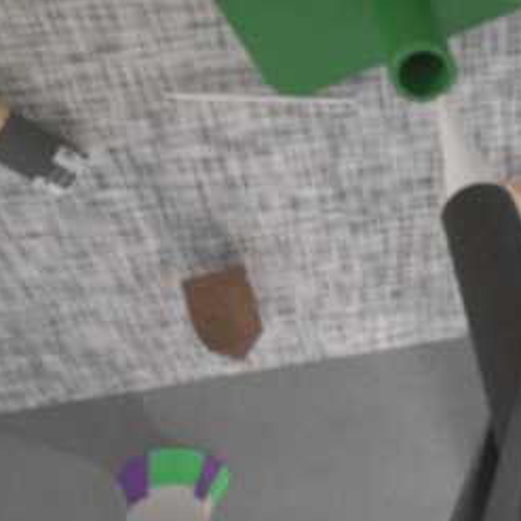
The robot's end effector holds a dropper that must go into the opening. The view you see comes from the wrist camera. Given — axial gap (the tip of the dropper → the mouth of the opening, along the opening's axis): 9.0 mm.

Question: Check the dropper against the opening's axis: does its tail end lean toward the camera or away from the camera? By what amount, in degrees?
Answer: Toward, 2°

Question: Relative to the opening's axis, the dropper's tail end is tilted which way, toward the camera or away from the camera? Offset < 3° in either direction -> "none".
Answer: none

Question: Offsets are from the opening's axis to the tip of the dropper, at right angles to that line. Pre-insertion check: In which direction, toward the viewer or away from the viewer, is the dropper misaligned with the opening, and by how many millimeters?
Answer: Away from the viewer, 1.7 mm
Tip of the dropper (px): (442, 99)
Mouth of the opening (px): (423, 74)
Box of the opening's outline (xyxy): [397, 50, 448, 97]
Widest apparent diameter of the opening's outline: 51 px
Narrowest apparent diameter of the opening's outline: 46 px
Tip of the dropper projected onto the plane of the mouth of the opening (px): (436, 78)
